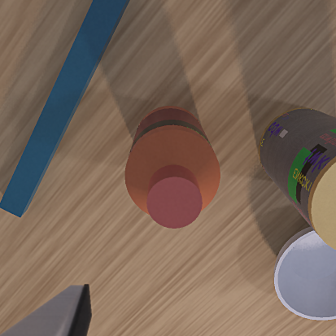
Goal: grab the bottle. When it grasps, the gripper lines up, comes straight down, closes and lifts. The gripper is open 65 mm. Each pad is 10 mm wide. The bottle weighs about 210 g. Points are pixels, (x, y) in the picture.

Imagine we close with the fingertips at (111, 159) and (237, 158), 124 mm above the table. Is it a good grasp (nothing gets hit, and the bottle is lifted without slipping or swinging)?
No.
